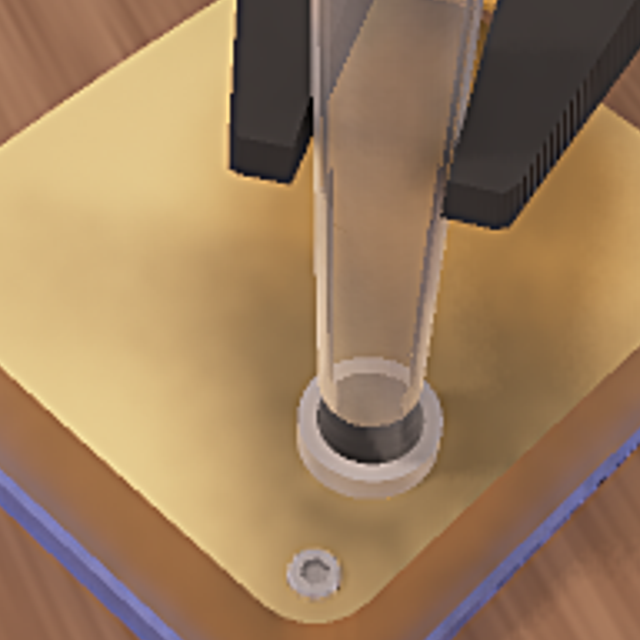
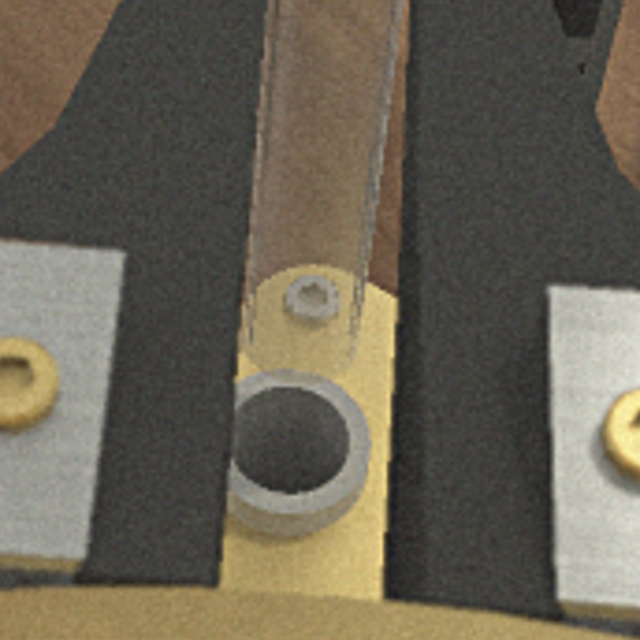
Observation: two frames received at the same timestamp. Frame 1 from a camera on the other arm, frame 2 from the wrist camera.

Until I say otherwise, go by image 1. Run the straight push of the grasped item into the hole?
No. Tilt the grasped item's back end 10° away from the camera, pivoting on its tip. Move the grasped item 2.6 mm away from the camera. Then push it straight in.
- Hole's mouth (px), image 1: (370, 417)
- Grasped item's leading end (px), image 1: (370, 377)
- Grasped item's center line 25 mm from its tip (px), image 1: (378, 255)
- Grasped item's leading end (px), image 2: (300, 341)
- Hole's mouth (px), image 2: (288, 438)
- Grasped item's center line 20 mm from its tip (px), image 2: (318, 162)
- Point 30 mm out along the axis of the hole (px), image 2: (310, 234)
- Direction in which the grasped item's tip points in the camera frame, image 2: [-0.05, 0.80, 0.60]
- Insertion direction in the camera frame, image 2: [-0.03, 0.67, 0.74]
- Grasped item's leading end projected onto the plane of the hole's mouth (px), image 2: (292, 413)
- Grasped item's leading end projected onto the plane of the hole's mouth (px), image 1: (362, 439)
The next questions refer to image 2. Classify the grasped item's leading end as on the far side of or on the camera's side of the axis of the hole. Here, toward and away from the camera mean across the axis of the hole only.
Far side
